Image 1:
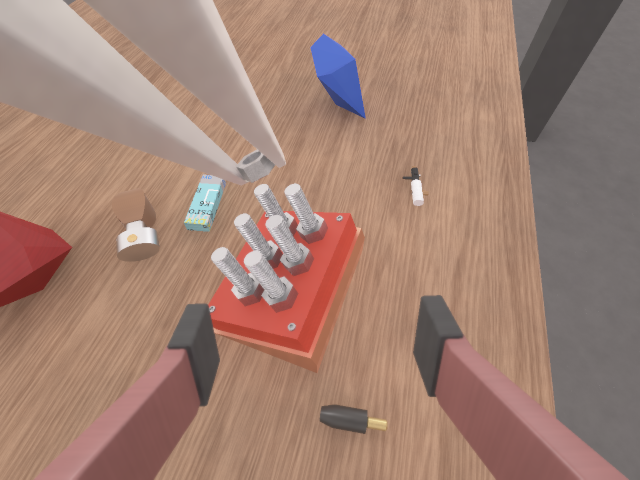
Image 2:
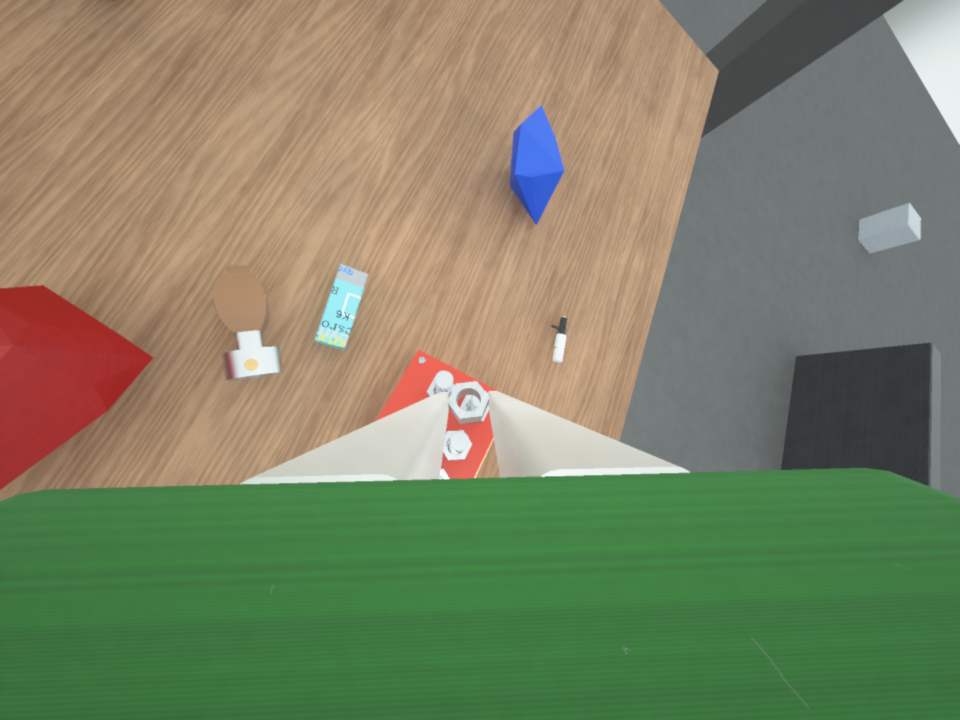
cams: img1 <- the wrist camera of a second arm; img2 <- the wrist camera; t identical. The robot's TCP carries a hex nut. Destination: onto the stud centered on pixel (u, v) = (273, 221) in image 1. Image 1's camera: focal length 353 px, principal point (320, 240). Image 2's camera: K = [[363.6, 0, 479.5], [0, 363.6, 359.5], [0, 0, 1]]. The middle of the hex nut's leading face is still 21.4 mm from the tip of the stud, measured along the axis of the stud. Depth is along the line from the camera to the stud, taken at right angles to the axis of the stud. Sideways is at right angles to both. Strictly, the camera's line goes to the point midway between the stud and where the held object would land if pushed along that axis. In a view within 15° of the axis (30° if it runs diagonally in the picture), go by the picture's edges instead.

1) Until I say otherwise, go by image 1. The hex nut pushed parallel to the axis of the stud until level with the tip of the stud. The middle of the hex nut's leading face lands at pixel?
(278, 202)
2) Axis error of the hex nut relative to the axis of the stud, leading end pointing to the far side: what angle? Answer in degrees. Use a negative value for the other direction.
-10
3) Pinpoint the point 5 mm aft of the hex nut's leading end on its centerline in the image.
(255, 163)
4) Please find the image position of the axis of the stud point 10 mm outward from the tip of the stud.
(265, 207)
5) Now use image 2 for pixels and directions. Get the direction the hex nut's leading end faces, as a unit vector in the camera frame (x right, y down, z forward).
[-0.02, 0.43, 0.90]
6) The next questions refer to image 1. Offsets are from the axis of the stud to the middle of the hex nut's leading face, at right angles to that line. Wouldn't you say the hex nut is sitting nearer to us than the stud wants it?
No
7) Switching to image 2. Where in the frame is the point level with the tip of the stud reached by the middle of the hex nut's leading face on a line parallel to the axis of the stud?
(464, 412)
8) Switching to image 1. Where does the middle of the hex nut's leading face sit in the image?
(260, 172)
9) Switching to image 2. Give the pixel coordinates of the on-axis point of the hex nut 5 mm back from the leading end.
(468, 402)
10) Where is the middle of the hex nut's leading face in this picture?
(468, 405)
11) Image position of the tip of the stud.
(459, 441)
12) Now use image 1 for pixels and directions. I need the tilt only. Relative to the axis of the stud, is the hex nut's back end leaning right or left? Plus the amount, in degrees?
3 degrees left
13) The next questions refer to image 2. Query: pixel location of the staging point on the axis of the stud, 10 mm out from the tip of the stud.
(461, 439)
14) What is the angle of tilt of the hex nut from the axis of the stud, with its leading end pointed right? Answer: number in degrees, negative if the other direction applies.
6
